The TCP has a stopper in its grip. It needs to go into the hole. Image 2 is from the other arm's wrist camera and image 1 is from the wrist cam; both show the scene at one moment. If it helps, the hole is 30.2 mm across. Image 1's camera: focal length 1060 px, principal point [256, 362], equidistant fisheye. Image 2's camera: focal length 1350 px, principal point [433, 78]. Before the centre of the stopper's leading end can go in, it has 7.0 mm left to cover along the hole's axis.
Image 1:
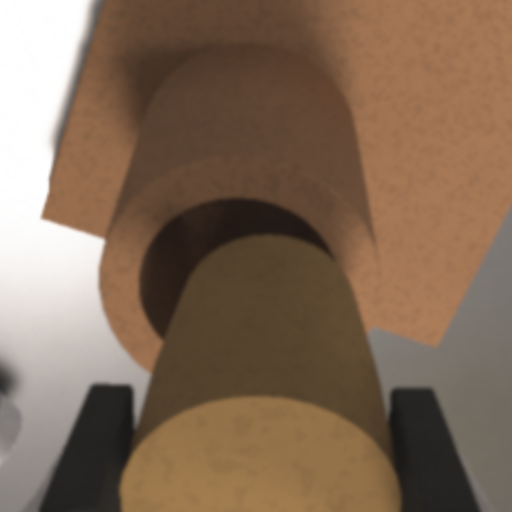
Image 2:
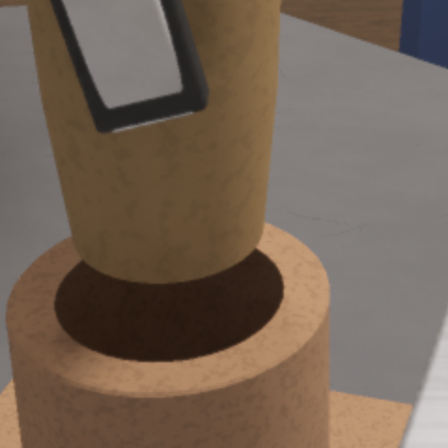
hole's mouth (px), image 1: [238, 289]
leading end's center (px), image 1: [269, 313]
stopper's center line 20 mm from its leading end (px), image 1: [265, 394]
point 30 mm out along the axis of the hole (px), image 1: [230, 407]
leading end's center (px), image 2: [169, 228]
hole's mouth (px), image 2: [170, 291]
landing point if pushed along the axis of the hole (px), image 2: [172, 272]
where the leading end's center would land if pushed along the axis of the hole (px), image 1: [269, 289]
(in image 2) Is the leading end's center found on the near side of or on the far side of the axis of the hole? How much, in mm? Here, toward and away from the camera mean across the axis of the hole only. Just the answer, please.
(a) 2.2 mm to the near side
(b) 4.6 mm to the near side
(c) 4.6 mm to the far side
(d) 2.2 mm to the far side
c
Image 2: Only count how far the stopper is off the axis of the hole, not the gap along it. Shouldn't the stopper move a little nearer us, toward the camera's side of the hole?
Yes
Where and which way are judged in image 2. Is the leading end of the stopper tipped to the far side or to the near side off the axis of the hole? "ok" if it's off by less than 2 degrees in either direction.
ok
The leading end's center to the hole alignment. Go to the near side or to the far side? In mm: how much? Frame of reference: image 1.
far side, 0.2 mm
